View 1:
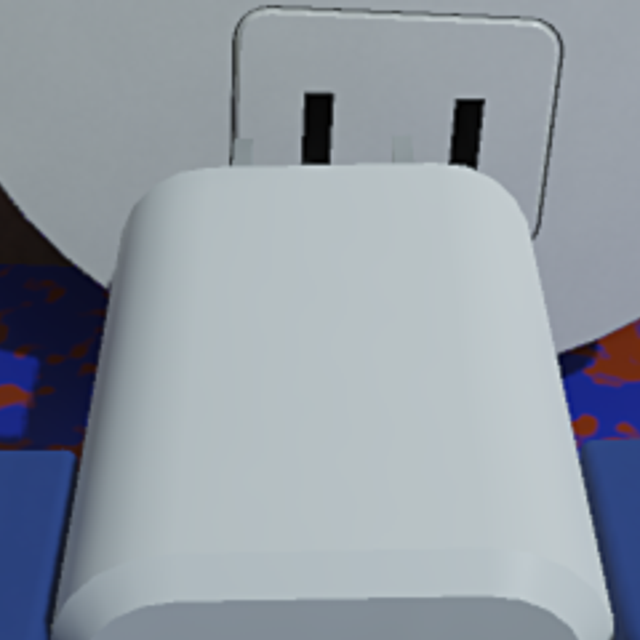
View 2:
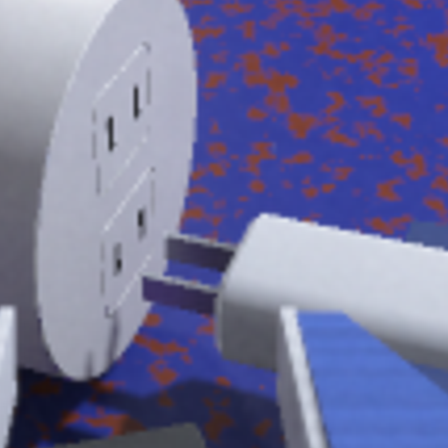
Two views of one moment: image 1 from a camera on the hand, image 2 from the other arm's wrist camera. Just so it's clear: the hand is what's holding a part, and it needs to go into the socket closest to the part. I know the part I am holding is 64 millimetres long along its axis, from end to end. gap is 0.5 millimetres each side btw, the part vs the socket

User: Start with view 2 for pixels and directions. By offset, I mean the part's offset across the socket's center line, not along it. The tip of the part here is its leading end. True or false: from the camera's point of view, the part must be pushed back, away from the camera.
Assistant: True

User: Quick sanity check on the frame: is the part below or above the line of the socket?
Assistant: Below

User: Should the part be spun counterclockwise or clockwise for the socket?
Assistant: Clockwise

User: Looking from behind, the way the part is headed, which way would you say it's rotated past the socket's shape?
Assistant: Counterclockwise.
